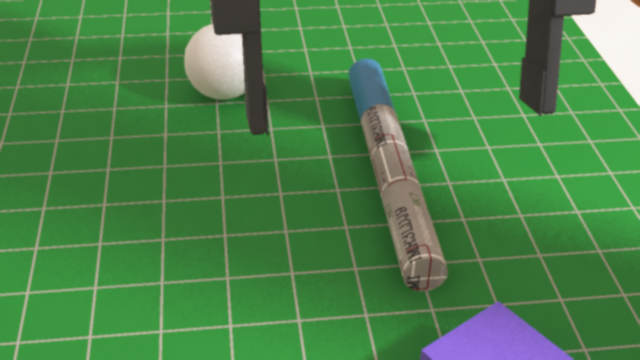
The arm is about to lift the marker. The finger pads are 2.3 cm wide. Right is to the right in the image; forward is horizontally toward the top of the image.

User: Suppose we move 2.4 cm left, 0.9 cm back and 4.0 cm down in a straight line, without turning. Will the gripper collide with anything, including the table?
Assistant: Yes
